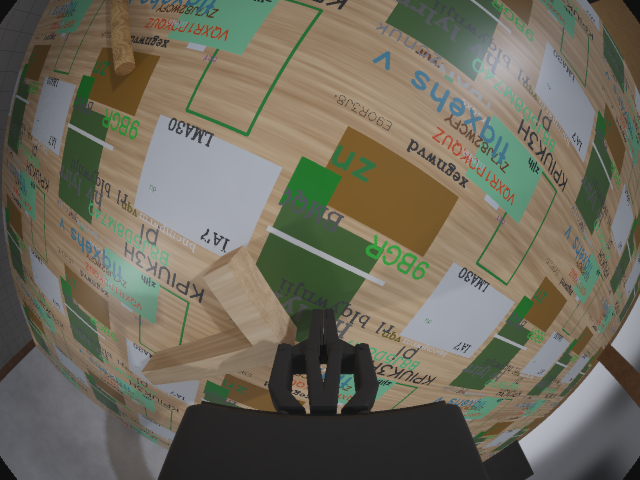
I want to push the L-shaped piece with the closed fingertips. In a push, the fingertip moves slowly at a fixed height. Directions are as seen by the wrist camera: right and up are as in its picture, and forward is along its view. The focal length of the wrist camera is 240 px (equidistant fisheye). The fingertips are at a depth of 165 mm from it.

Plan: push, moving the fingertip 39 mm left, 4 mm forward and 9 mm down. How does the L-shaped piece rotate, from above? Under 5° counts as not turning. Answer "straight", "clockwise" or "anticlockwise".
straight

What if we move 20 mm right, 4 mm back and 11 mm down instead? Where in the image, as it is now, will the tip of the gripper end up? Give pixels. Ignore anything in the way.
[351, 334]

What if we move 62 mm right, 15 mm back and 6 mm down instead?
[412, 330]

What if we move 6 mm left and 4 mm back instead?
[314, 320]

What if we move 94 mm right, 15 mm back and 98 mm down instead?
[432, 419]

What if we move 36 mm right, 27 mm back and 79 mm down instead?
[371, 424]
